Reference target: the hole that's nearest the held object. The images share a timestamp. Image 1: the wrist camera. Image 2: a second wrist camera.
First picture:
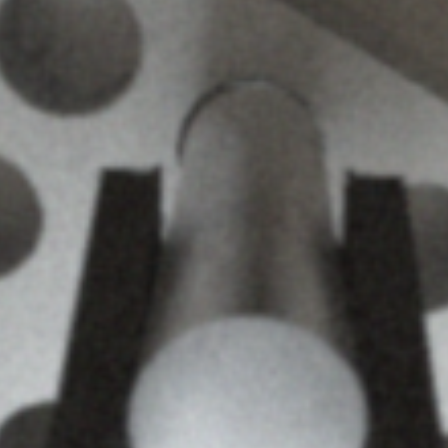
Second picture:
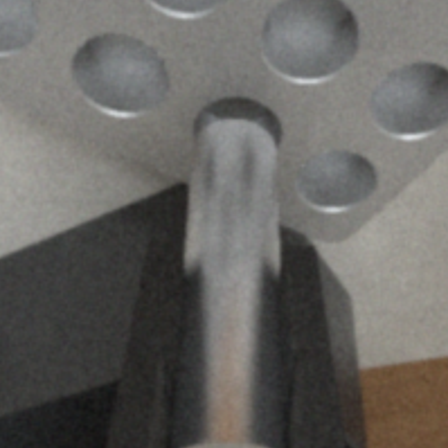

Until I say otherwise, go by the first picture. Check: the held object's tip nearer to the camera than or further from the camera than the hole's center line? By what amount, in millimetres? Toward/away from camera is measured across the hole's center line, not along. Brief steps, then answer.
The first picture: tip at (254, 155), hole at (250, 150)
The second picture: tip at (234, 152), hole at (237, 134)
Let g be the gap along the axis, d the offset away from the first picture's camera, and s the offset to the right in the first picture
s ≈ 0.5 mm
In the first picture it looks 0.6 mm out along the axis: 0.28 g + 0.96 d = 0.6
In the second picture it looks 4.3 mm out along the axis: 0.65 g - 0.76 d - 0.01 s = 4.3
Solving: g = 5.5 mm, d = -1.0 mm
Final answer: 1.0 mm nearer
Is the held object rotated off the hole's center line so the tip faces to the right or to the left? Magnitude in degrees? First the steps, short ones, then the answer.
Tip at (254, 155)
50 mm back along its center line: (251, 287)
If it were straight, that would be at (251, 287)
The difference has a component of 0.0 px to the left
At about 9.25 px/mm, that's 0.0 / 9.25 = 0.0 mm
Its rear end leans asin(0.0 / 50) = 0° that way
Final answer: 0°
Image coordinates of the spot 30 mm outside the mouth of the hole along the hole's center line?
(248, 217)
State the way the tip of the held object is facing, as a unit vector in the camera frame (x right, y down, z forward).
[-0.05, -0.35, 0.93]
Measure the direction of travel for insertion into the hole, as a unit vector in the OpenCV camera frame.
[-0.05, -0.35, 0.93]
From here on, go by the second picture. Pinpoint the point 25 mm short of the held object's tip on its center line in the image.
(232, 228)
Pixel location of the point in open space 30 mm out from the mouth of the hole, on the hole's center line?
(235, 224)
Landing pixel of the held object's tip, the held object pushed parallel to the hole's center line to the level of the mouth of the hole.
(234, 137)
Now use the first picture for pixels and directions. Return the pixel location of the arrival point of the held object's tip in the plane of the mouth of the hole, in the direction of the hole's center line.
(254, 144)
